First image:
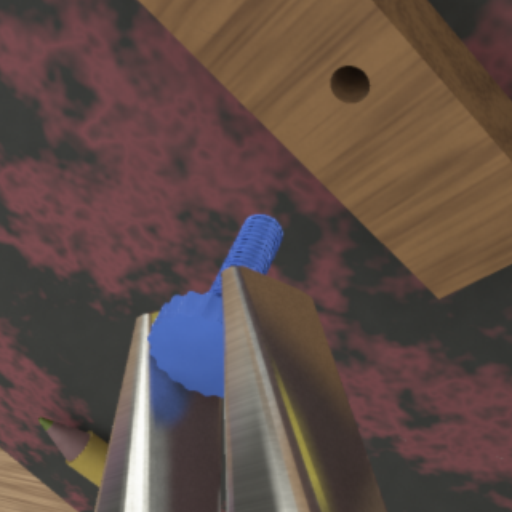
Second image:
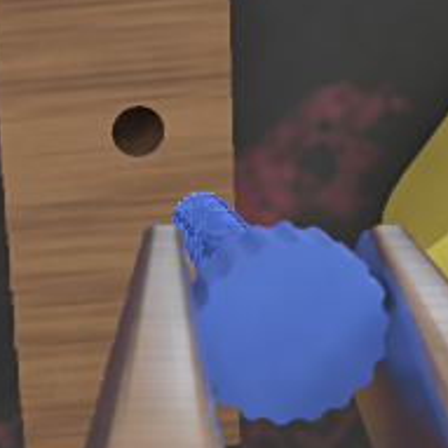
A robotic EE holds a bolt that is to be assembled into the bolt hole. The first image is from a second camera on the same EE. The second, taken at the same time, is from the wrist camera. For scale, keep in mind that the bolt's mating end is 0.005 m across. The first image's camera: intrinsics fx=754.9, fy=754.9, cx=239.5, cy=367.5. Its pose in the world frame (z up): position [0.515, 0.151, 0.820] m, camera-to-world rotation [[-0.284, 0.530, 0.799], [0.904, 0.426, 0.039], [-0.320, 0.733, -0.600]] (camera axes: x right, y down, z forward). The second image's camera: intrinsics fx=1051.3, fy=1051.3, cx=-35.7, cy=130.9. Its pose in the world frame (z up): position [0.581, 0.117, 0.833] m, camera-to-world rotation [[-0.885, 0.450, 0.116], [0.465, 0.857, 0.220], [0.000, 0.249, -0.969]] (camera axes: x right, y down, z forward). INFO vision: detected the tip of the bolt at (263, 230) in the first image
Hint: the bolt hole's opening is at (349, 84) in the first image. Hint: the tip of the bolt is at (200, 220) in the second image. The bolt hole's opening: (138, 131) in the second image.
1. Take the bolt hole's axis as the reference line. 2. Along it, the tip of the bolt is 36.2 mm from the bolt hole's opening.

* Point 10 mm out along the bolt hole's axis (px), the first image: (333, 121)
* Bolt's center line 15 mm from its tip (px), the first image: (223, 314)
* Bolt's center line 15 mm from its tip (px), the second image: (258, 292)
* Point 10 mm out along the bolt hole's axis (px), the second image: (153, 155)
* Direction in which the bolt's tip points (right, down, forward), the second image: [-0.03, -0.23, 0.97]
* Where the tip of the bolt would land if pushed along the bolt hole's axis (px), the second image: (131, 114)
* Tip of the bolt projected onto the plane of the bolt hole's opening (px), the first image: (337, 77)
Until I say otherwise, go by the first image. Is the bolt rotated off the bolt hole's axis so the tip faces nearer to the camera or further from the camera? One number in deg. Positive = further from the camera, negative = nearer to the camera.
2
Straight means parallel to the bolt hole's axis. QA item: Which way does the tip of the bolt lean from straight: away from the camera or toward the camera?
The tip leans 2° away from the camera.
